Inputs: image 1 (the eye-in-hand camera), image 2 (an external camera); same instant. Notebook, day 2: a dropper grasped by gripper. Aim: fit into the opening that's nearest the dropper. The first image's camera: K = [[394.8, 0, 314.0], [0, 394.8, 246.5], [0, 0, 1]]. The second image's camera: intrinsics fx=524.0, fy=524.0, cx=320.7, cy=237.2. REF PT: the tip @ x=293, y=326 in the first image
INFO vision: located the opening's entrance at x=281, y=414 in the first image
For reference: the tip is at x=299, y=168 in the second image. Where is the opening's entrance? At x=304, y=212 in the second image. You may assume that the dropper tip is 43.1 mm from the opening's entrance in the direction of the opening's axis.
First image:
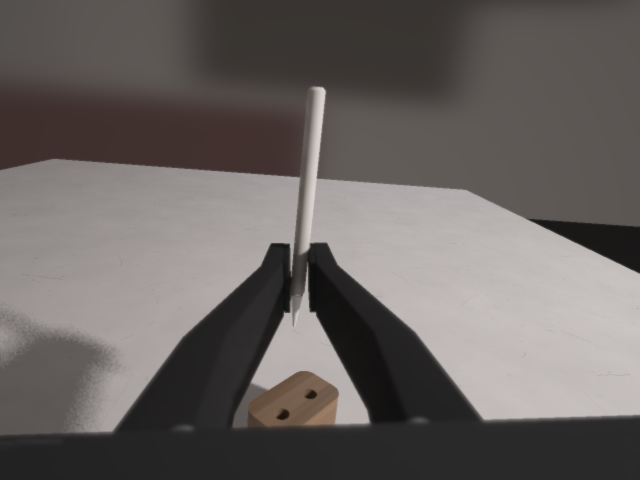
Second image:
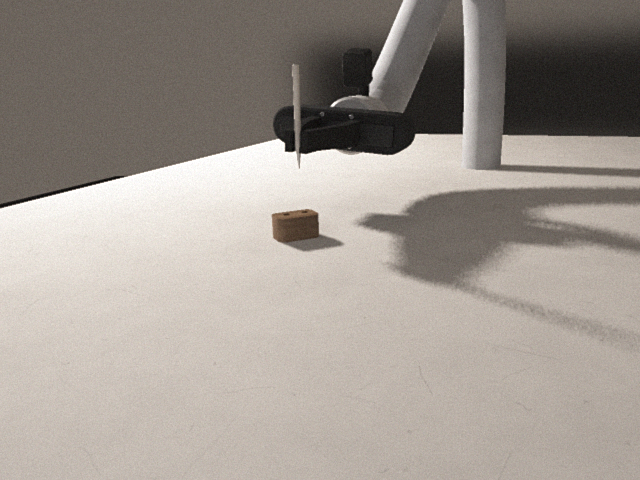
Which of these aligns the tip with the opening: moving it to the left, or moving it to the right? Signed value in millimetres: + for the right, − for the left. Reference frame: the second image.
4

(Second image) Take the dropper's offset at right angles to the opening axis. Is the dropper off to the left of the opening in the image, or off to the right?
It's off to the left.

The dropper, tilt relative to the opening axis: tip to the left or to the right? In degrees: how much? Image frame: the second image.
Left, 0.3°

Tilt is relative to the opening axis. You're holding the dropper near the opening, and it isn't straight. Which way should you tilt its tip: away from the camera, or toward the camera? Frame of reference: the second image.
away

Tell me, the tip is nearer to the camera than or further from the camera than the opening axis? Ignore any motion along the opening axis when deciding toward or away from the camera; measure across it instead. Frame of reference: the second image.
Nearer

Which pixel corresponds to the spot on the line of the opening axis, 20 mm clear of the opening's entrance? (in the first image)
x=284, y=377

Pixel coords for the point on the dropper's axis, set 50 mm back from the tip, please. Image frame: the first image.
x=304, y=213

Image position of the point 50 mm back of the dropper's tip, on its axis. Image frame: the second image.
x=297, y=114

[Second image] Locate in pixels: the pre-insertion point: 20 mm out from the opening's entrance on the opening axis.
x=304, y=192

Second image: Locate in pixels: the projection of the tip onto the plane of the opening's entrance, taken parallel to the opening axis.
x=300, y=212

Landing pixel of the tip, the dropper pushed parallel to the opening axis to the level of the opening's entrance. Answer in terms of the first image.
x=287, y=408

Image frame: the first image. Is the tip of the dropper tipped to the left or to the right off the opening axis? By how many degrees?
Left, 1.0°

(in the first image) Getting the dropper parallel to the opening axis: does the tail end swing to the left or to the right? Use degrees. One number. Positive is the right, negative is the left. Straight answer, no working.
-1.0

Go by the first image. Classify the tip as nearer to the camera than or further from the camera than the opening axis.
Further

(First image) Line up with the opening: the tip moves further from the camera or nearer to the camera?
Nearer
